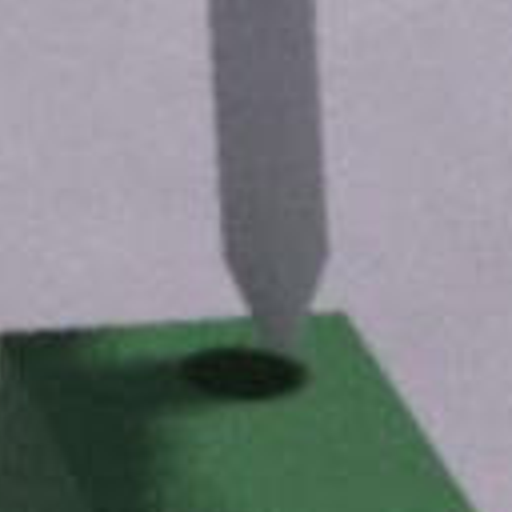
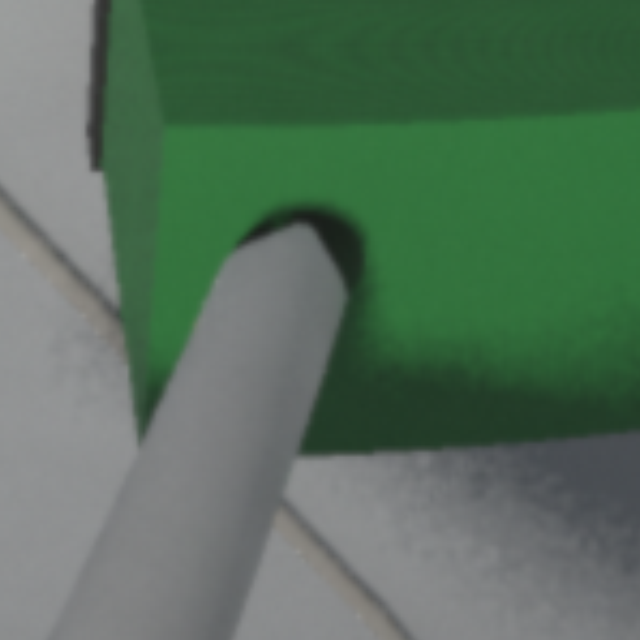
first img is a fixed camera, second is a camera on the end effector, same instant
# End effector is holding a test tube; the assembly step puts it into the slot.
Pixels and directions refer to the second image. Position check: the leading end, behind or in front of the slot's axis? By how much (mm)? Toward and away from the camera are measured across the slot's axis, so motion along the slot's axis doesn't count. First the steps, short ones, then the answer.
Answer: The second image: leading end at [300, 237], slot at [296, 267]
The first image: leading end at [281, 351], slot at [239, 372]
Let g be the gap along the axis, d the offset away from the second image's camera, and s the offset to the right in the second image
s ≈ 1.1 mm
In the second image it looks -2.4 mm out along the axis: 0.54 g + 0.84 d = -2.4
In the first image it looks 2.4 mm out along the axis: 0.9 g - 0.26 d - 0.36 s = 2.4
Solving: g = 1.9 mm, d = -4.1 mm
Answer: In front, 4.1 mm
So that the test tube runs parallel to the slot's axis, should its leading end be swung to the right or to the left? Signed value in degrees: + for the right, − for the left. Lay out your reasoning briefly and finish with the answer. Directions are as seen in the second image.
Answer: Leading end at [300, 237]
50 mm back along its center line: [156, 604]
If it were straight, that would be at [419, 607]
The difference has a component of 250.3 px to the left
At about 16.23 px/mm, that's 250.3 / 16.23 = 15.4 mm
Its back end leans asin(15.4 / 50) = 18° that way, so its leading end points to the right
Answer: -18
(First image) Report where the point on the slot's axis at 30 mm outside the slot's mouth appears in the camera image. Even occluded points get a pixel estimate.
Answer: [254, 93]
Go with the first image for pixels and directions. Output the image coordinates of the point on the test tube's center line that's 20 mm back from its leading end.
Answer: [269, 148]
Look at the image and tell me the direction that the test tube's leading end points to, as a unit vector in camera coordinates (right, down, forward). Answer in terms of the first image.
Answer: [0.06, 1.00, 0.03]
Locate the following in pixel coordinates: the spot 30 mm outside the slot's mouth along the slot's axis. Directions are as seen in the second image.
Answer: [357, 465]
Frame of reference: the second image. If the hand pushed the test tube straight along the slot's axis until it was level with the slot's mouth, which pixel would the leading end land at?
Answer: [297, 226]
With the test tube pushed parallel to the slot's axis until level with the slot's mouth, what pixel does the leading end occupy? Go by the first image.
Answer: [280, 368]
